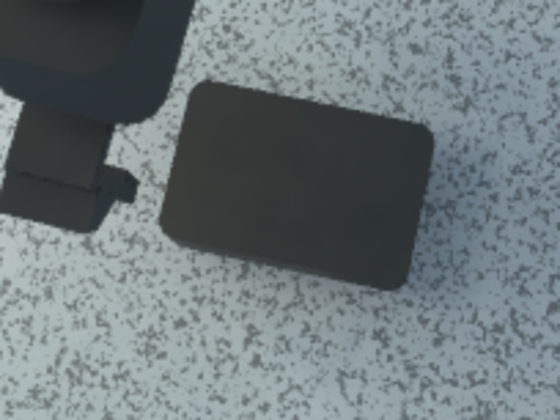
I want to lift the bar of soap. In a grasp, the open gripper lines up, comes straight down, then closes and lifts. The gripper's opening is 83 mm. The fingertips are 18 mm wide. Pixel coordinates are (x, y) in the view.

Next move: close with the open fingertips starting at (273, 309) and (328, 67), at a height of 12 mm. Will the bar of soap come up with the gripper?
Yes
